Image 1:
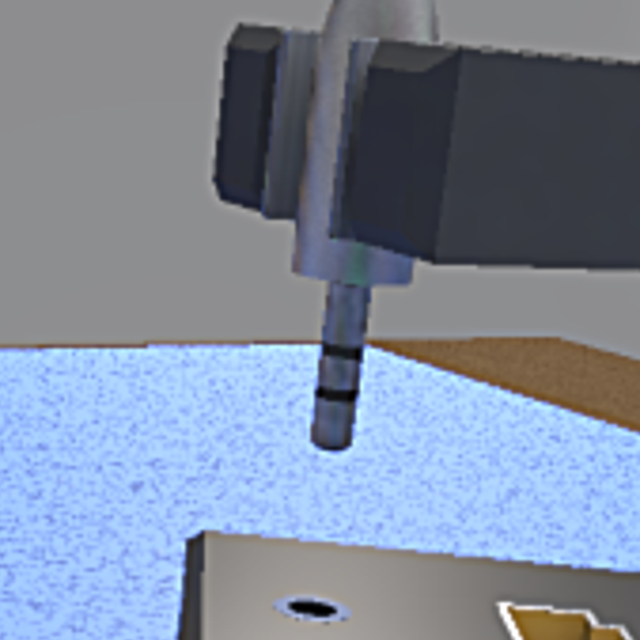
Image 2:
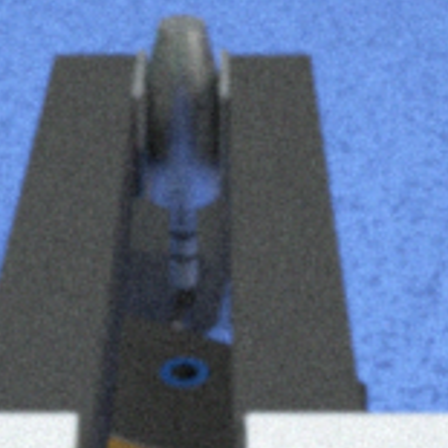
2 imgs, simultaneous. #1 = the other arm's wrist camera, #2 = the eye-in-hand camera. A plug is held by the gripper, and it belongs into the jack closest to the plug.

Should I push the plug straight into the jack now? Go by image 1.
Yes. It's lined up and straight, so guide it straight in.

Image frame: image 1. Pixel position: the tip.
x=330, y=448

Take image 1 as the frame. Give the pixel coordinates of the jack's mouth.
x=312, y=609

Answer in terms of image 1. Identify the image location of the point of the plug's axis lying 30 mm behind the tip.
x=376, y=67

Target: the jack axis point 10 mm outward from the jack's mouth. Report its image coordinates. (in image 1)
x=326, y=493

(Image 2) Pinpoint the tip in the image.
x=183, y=283

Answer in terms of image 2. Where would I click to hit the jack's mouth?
x=184, y=372

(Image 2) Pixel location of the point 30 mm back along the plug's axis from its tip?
x=182, y=80

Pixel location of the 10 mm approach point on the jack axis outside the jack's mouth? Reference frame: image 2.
x=183, y=308

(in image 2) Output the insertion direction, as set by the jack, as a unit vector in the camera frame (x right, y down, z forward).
[0.00, 0.95, 0.31]

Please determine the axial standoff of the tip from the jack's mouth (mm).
13.8 mm

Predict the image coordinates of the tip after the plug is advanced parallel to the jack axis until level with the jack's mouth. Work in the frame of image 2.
x=184, y=371

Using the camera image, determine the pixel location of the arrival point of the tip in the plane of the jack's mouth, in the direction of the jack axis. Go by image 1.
x=310, y=609
